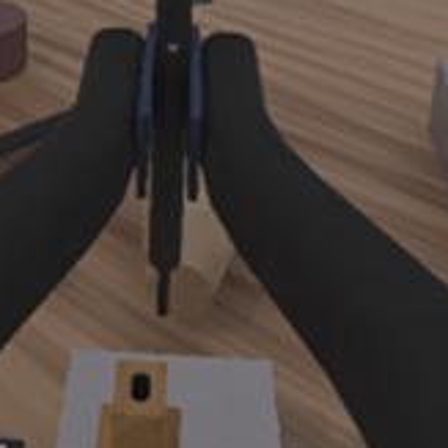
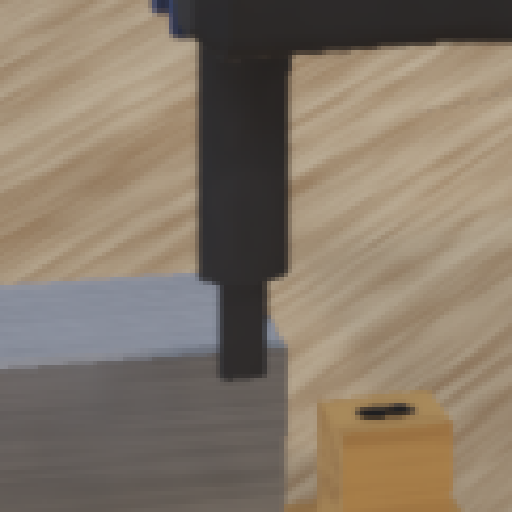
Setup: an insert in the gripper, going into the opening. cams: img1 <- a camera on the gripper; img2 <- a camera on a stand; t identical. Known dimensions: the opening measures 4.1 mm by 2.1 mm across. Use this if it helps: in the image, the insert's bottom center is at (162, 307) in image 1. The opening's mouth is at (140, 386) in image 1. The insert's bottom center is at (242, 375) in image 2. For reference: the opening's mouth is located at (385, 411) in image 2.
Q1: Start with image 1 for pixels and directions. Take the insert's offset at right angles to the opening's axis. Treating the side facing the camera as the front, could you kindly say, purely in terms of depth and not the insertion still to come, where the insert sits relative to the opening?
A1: Behind it
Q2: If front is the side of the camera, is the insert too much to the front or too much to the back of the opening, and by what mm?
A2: Too much to the back, 10 mm.
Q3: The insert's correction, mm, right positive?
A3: -2 mm
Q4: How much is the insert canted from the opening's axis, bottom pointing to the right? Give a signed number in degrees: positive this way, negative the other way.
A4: 0
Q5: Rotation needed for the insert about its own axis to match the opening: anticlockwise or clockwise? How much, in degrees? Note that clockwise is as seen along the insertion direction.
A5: 0°
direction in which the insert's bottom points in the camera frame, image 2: [-0.08, 0.92, 0.37]
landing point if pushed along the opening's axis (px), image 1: (161, 327)
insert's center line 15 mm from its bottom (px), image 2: (243, 180)
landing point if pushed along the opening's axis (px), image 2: (241, 414)
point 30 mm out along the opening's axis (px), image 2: (392, 19)
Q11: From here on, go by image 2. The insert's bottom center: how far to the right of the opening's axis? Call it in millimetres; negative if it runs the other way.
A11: -10
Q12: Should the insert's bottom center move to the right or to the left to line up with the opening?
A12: right
